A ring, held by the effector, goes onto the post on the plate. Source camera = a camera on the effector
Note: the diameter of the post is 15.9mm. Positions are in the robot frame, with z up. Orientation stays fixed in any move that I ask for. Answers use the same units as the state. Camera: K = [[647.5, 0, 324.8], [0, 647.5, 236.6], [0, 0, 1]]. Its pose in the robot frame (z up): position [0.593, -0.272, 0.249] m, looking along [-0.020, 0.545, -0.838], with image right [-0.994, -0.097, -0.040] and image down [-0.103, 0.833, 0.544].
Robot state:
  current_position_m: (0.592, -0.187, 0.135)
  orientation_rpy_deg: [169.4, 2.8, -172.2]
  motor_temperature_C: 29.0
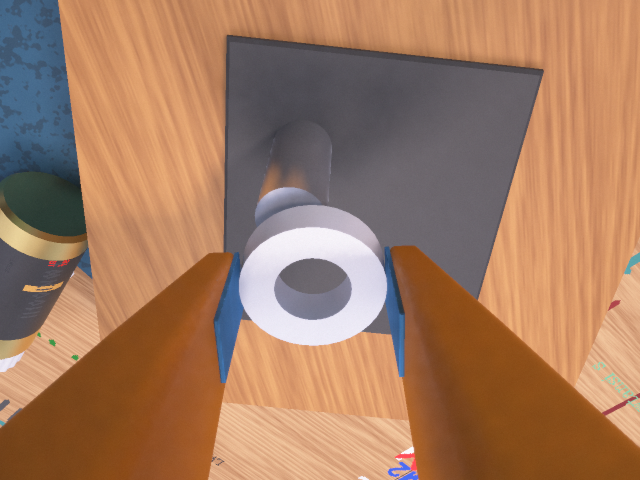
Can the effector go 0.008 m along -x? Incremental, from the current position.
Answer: (-0.008, 0.000, 0.000)
